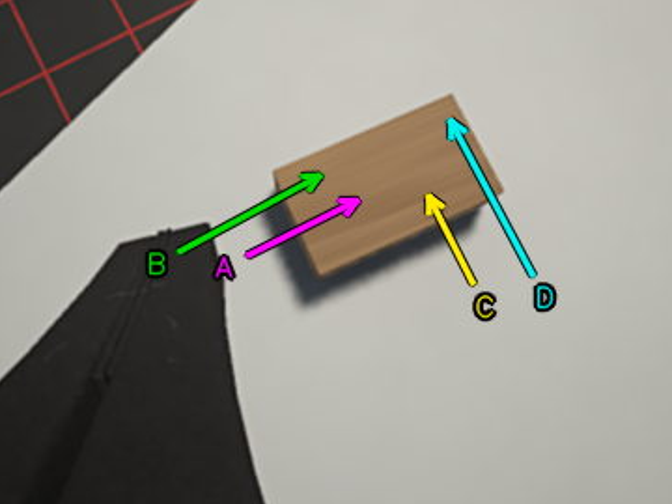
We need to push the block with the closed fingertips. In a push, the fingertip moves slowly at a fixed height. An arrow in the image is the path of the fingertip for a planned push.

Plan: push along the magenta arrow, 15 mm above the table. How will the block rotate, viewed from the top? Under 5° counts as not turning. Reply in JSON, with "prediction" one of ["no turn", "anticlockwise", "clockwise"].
{"prediction": "no turn"}

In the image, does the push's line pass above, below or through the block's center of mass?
Through it

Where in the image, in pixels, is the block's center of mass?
[383, 189]

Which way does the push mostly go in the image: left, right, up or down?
right

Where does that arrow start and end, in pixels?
From [248, 255] to [356, 200]
